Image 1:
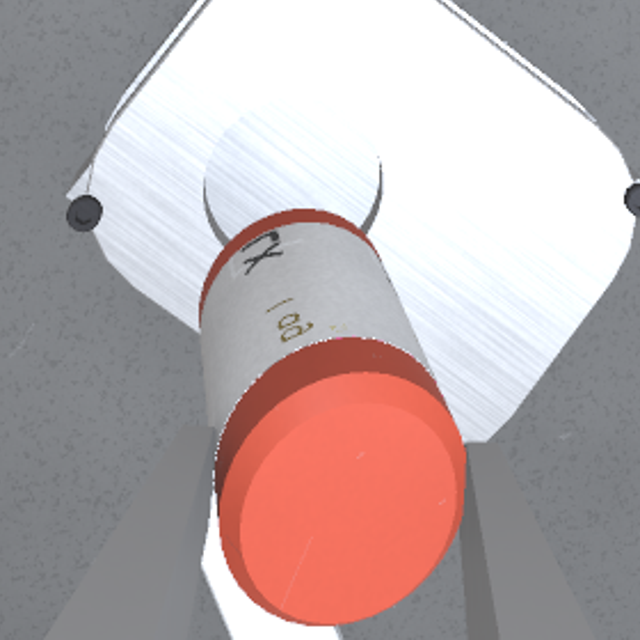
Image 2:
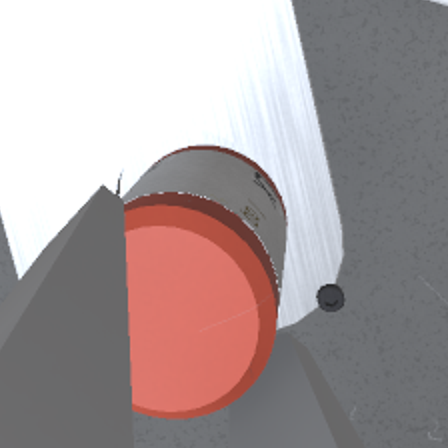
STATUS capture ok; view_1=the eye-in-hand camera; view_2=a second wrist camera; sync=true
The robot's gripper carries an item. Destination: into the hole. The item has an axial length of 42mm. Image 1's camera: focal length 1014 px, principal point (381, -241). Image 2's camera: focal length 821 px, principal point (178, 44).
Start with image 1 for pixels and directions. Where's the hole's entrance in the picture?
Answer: (293, 186)

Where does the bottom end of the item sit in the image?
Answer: (292, 295)

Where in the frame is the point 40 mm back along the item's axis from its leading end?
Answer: (346, 497)

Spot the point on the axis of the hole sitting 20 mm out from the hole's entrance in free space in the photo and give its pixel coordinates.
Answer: (298, 245)

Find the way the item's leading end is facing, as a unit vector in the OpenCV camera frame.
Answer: [-0.23, -0.02, 0.97]

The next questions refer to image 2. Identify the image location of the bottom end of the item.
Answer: (208, 220)

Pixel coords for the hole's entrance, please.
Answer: (190, 201)

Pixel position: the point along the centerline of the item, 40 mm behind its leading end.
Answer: (166, 312)

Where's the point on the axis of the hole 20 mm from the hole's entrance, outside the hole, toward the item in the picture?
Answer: (182, 241)

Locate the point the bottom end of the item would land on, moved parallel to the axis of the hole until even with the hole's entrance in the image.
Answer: (213, 180)

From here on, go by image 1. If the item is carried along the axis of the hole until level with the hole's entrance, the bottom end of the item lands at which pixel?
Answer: (288, 225)

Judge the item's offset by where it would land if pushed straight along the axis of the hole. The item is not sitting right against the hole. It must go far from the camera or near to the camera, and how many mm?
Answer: Near to the camera, by 6 mm.

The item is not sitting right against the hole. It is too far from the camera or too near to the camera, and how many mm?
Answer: Too far from the camera, by 6 mm.

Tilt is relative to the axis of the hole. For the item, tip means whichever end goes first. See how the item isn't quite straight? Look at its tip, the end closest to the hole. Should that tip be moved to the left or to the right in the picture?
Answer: Right

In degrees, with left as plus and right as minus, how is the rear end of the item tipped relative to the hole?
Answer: -6.6°

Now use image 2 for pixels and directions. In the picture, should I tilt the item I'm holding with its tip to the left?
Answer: Yes

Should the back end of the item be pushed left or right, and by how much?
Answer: Right, 5.4°
